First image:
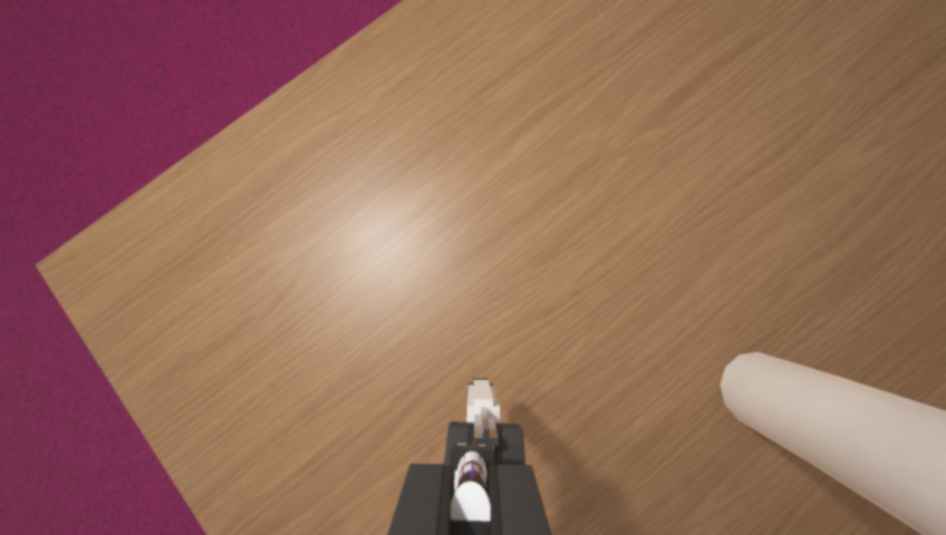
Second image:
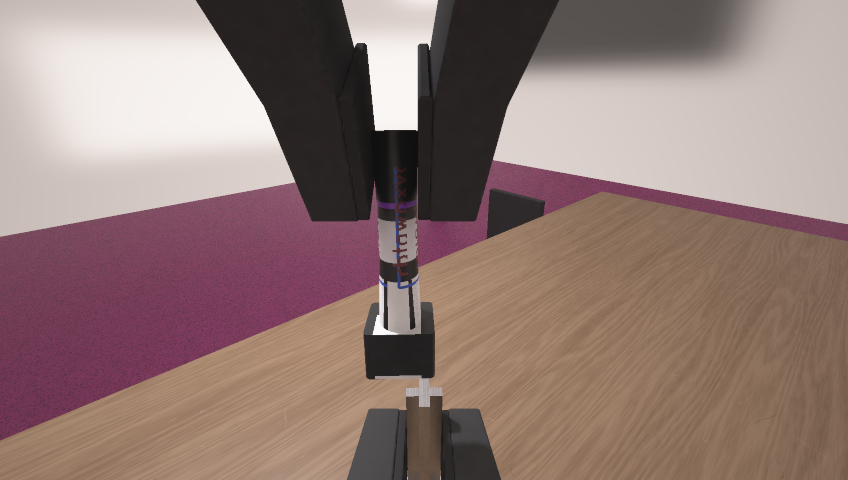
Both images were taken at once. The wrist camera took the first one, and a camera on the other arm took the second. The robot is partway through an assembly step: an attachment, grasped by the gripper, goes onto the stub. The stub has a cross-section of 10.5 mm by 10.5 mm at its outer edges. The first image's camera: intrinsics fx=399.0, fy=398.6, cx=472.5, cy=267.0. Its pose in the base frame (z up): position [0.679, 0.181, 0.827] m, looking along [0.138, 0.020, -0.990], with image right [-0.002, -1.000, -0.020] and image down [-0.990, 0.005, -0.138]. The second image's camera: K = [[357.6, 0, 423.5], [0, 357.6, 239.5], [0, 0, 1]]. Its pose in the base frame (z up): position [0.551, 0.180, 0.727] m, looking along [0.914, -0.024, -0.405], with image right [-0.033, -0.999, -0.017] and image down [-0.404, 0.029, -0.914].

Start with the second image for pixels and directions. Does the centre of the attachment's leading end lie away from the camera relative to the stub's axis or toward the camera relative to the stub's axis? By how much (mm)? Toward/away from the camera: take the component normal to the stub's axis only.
toward, 4.8 mm

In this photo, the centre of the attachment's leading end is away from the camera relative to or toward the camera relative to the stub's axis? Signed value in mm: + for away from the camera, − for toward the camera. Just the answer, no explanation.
-4.8

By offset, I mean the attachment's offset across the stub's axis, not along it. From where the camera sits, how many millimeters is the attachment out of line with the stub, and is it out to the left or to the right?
6.0 mm, to the left

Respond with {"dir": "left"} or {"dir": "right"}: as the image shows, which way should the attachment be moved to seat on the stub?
{"dir": "right"}

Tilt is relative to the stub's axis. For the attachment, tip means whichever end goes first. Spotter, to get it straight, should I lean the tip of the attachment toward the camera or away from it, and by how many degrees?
Away from the camera, 8°

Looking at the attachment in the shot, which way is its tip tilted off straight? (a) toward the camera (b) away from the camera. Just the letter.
a

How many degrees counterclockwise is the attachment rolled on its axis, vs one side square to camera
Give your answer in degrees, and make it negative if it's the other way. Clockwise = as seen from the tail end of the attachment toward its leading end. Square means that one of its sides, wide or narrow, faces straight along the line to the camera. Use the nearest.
-4

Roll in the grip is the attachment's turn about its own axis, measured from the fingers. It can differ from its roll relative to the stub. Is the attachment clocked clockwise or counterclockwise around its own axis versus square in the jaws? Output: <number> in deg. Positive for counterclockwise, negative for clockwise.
0

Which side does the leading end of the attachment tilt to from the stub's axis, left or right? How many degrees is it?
0 deg
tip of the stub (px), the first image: [486, 441]
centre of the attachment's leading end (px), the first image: [472, 467]
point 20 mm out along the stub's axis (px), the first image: [487, 457]
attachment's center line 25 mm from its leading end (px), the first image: [471, 483]
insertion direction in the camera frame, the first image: [0.00, 0.14, 0.99]
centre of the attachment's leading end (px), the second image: [401, 358]
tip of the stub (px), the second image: [424, 391]
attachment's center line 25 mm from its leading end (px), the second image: [399, 268]
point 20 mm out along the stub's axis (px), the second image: [424, 336]
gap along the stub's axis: 16.8 mm
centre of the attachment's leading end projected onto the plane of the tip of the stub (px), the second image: [403, 405]
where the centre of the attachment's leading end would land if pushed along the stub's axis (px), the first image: [472, 453]
